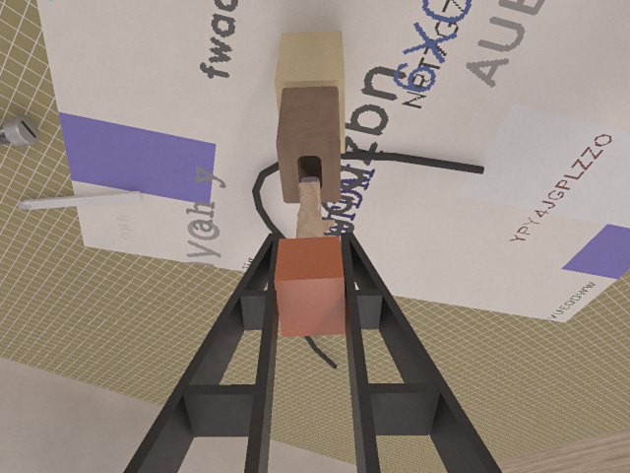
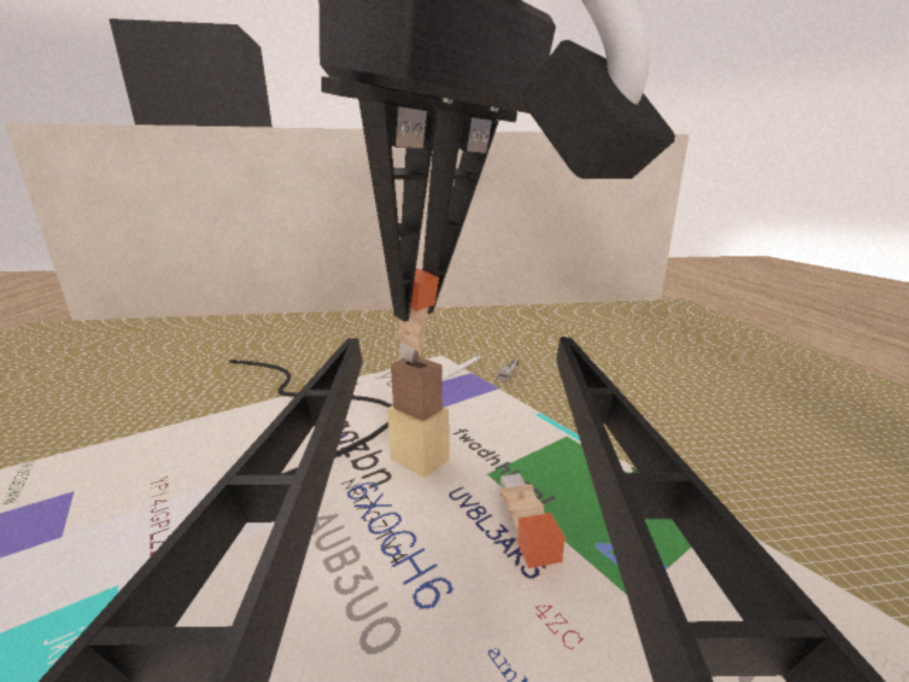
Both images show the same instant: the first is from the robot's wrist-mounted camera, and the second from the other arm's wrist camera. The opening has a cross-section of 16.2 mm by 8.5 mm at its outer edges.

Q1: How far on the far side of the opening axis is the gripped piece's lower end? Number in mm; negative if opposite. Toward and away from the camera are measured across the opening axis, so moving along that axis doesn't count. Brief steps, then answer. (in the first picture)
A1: The first picture: tip at (311, 193), opening at (310, 173)
The second picture: tip at (408, 357), opening at (416, 364)
Let g be the gap along the axis, d the offset away from the first picture's camera, and s the offset to the right in the first picture
s ≈ 0.6 mm
In the first picture it looks 7.2 mm out along the axis: 0.64 g + 0.77 d = 7.2
In the second picture it looks 4.5 mm out along the axis: 0.92 g + 0.3 d - 0.26 s = 4.5
Solving: g = 2.8 mm, d = 7.1 mm
Answer: 7.1
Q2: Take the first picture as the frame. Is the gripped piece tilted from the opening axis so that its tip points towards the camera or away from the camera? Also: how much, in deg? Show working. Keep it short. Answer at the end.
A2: If it were straight, the gripped piece would be seen about 42° from end-on
It's seen about 29° from end-on
Its back end leans 42 - 29 = 13° towards the camera, so its tip points away from the camera
Answer: away, 13°
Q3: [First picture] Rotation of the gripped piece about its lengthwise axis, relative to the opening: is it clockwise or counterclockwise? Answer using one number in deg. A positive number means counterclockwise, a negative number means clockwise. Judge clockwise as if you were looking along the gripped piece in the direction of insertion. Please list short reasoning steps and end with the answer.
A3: Across its tip, its midline runs from (302, 193) to (319, 192)
Matched to the opening, that would run from (302, 193) to (319, 193)
So it's rolled about 1° counterclockwise
Answer: 1
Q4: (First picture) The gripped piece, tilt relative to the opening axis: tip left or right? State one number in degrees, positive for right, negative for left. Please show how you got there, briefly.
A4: Tip at (311, 193)
50 mm back along its center line: (311, 280)
If it were straight, that would be at (307, 307)
The difference has a component of 2.8 px right
At about 3.49 px/mm, that's 2.8 / 3.49 = 0.8 mm
Its back end leans asin(0.8 / 50) = 1° that way, so its tip points left
Answer: -1
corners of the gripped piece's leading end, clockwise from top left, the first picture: (301, 177), (318, 176), (320, 208), (303, 209)
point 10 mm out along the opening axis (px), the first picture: (309, 192)
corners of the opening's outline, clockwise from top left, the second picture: (403, 363), (412, 359), (429, 365), (420, 369)
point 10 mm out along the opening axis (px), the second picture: (415, 350)
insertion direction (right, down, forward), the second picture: [0.00, 0.94, 0.35]
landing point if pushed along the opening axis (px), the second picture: (408, 361)
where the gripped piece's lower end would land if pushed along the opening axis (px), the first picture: (311, 188)
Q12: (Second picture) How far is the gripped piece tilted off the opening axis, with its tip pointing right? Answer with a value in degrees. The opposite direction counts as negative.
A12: -8
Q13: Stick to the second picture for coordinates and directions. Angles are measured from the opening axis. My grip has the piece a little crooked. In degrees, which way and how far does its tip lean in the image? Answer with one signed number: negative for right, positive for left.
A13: 8°
